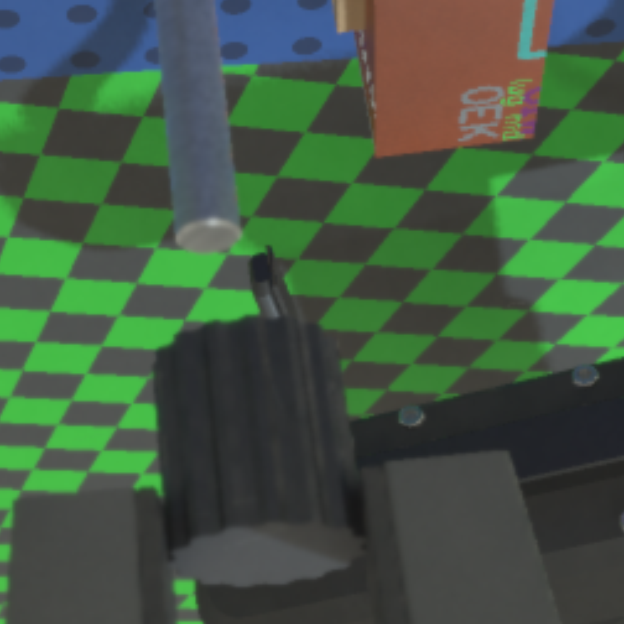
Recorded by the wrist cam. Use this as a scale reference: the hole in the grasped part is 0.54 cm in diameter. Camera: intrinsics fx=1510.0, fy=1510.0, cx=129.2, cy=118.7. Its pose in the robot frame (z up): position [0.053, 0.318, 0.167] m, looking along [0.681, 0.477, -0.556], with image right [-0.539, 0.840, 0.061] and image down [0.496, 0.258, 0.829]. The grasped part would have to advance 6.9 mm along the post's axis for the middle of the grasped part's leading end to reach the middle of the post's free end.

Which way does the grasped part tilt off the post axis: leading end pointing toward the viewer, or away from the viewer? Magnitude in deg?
0.0°

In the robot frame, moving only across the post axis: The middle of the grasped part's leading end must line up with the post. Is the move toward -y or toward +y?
-y

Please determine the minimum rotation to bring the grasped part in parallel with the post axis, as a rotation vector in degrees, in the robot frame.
[0, 0, 0]

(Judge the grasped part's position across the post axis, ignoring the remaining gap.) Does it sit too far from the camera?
Yes.

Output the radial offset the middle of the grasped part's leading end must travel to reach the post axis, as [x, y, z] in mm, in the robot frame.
[-4.4, -5.9, 0.0]

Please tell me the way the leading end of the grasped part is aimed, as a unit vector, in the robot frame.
[0.00, 0.00, -1.00]
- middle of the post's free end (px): [208, 239]
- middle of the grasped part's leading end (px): [245, 356]
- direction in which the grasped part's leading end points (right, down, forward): [-0.06, -0.83, 0.56]
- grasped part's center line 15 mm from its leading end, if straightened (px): [266, 543]
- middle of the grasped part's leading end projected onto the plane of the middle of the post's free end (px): [236, 279]
